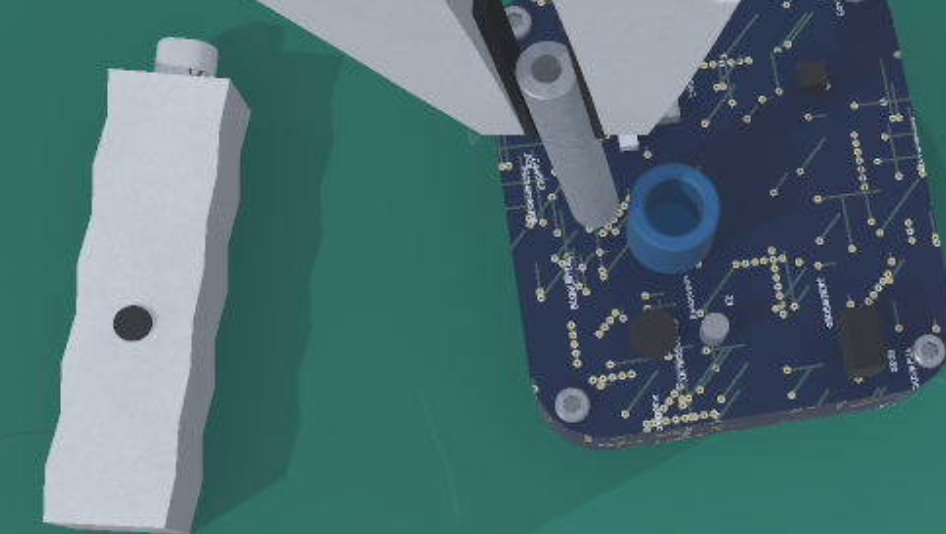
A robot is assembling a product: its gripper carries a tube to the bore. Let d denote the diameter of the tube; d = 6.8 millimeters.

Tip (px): (594, 204)
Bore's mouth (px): (674, 205)
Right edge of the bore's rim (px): (704, 209)
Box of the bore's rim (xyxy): [645, 177, 704, 234]
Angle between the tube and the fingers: 0°
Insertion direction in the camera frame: [-0.12, 0.21, 0.97]
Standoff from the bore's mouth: 0.9 mm
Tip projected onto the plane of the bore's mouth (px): (594, 207)
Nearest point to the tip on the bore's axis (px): (675, 203)
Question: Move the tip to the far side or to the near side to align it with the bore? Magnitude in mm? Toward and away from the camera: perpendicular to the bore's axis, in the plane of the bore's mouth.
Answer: Far side, 1.5 mm
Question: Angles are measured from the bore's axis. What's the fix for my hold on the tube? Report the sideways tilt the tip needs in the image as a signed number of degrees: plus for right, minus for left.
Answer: -7°
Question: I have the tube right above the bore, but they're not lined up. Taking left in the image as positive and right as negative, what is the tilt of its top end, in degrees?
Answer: 7°
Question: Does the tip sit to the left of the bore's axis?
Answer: Yes
